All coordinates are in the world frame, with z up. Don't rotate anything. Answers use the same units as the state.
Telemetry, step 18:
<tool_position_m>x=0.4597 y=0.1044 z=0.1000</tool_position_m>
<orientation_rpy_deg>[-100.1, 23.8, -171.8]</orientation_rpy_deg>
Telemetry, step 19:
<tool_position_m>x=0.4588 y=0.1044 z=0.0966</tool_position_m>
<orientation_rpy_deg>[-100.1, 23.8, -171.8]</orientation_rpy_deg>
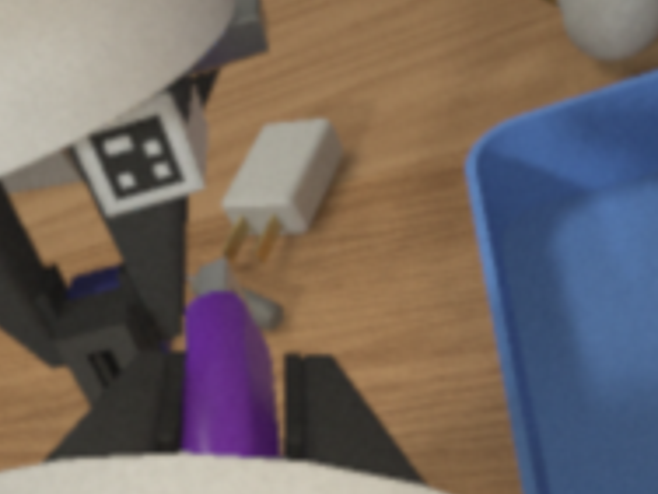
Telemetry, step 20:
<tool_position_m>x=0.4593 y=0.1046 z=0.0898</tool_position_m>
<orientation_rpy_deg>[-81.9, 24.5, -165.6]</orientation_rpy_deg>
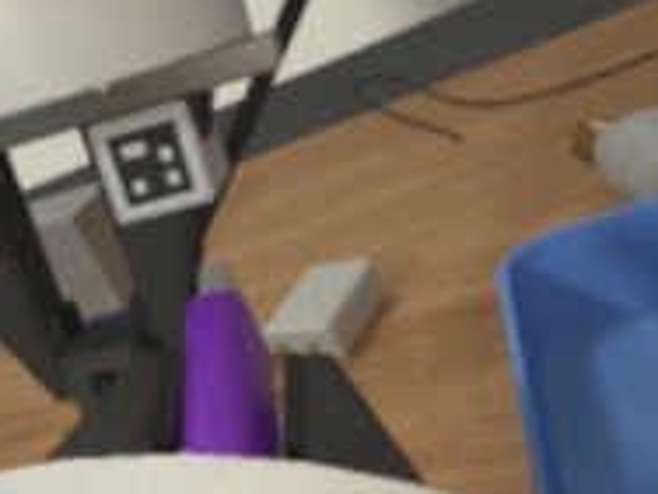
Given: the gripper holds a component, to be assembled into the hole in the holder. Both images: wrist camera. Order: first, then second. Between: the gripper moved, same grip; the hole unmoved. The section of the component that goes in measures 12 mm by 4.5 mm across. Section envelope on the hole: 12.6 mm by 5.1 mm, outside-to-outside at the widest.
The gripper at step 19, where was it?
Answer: x=0.4588 y=0.1044 z=0.0966

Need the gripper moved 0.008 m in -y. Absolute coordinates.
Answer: x=0.4593 y=0.0966 z=0.0898
